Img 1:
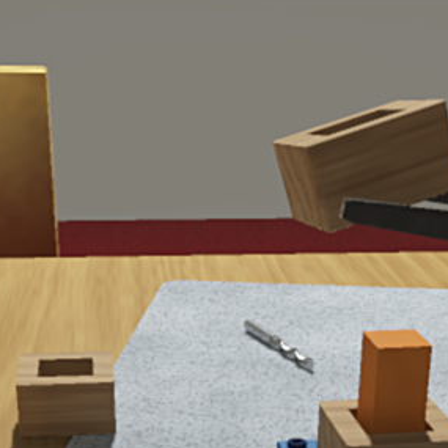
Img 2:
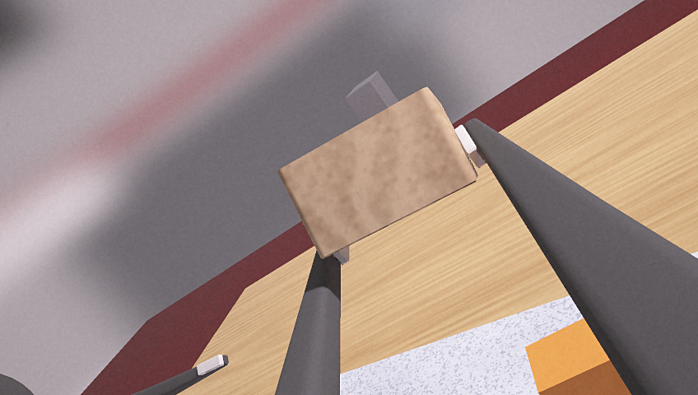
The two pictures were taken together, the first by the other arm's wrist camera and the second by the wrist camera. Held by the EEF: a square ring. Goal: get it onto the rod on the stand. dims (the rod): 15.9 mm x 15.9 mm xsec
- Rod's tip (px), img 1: [396, 338]
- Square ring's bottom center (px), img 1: [373, 203]
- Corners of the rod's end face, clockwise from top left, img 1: [362, 331], [414, 328], [432, 345], [378, 348]
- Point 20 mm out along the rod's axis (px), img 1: [402, 269]
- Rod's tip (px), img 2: [564, 352]
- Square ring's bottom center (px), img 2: [407, 213]
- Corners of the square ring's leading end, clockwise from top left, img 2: [319, 260], [358, 236], [479, 175], [477, 181]
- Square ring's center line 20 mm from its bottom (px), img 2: [367, 137]
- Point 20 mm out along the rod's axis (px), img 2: [515, 282]
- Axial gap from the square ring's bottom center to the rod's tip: 41 mm
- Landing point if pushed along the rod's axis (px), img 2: [501, 342]
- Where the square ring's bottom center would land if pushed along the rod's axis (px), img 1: [363, 354]
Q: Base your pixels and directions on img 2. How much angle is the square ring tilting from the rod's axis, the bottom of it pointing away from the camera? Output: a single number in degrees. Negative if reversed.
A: -15
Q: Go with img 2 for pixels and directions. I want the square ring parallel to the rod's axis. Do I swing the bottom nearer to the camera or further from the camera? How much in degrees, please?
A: Further, 15°
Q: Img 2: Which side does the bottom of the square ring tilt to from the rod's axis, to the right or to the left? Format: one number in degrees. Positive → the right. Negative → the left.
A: -8
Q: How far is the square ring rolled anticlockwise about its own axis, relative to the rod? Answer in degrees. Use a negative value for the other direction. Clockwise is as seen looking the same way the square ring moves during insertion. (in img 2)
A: +3
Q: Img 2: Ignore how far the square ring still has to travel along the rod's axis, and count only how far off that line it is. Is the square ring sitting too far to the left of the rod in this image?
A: Yes
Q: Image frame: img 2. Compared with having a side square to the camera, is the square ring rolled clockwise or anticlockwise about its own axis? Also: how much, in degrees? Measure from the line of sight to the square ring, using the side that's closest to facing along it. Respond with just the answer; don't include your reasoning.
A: Clockwise, 10°
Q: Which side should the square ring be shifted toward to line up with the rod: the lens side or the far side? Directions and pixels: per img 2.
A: the lens side
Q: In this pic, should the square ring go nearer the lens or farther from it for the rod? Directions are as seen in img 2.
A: Nearer
